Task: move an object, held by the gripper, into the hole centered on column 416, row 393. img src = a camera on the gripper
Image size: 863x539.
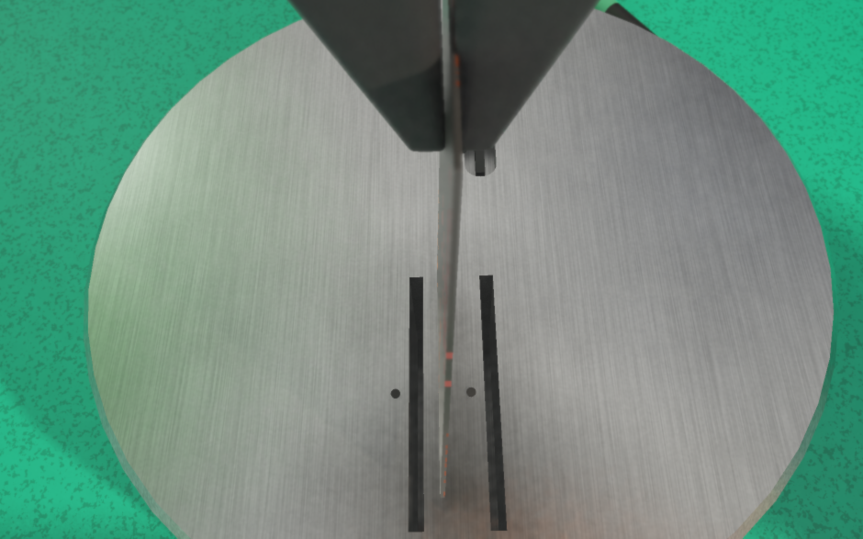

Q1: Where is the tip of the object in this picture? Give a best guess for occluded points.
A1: [440, 372]
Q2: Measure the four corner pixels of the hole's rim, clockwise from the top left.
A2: [409, 277], [423, 276], [424, 531], [407, 532]
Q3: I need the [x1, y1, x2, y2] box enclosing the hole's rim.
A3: [407, 276, 424, 532]
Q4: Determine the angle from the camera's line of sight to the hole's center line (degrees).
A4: 21°
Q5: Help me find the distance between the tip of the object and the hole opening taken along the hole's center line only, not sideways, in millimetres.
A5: 3.9 mm
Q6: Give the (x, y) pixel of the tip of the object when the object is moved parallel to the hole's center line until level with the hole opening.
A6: [441, 379]
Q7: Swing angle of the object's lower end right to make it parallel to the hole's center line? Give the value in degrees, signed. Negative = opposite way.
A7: +4
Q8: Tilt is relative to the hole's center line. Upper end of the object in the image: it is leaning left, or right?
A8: right
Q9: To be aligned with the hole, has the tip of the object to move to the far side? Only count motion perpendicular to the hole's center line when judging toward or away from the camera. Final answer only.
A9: No
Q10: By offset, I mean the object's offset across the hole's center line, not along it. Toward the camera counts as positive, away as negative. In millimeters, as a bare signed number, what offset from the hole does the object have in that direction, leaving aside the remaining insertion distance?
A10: -2.6
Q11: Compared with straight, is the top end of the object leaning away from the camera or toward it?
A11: Away
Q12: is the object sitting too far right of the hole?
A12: yes
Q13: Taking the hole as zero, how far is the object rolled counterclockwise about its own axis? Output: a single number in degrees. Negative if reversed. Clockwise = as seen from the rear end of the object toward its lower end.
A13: 0
